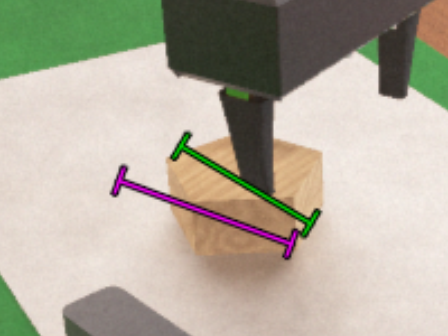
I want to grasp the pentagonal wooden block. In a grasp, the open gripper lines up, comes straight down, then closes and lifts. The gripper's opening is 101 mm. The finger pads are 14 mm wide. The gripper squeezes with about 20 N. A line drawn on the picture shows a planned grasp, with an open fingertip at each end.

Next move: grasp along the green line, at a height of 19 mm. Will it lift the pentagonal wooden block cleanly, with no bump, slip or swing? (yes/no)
yes
